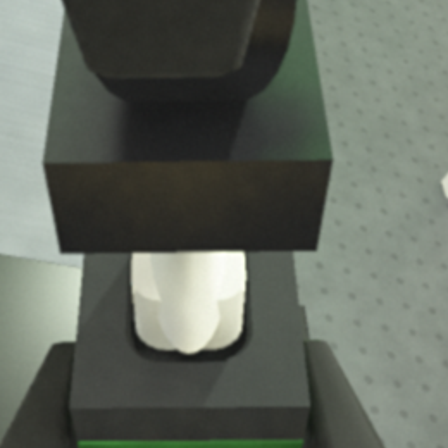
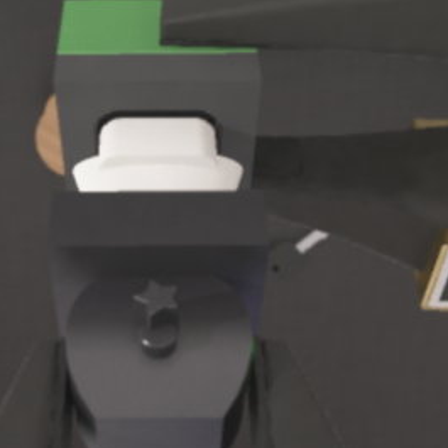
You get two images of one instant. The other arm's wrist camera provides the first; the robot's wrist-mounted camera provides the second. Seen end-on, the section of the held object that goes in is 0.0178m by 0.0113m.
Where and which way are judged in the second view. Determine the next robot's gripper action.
It's lined up and straight, so slide it straight in.
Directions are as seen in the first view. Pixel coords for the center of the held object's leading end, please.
(188,286)
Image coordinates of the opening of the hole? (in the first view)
(188,287)
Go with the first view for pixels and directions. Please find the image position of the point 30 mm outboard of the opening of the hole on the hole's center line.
(186,67)
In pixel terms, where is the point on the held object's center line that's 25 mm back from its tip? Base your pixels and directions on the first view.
(186,112)
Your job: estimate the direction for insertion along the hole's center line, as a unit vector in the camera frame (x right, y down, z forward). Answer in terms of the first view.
[0.02, 0.61, 0.79]
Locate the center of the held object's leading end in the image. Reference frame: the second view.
(157,145)
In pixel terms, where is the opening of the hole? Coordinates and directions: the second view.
(157,145)
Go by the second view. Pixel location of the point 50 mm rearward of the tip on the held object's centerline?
(159,415)
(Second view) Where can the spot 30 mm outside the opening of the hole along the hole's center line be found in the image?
(158,287)
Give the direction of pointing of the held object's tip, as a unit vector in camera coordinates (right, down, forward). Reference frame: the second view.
[0.00, -0.74, 0.67]
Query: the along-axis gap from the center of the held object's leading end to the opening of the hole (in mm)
0.1 mm
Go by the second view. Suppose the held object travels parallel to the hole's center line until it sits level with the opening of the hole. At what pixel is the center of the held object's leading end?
(157,145)
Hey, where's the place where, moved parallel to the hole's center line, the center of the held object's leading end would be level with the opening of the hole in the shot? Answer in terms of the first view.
(188,287)
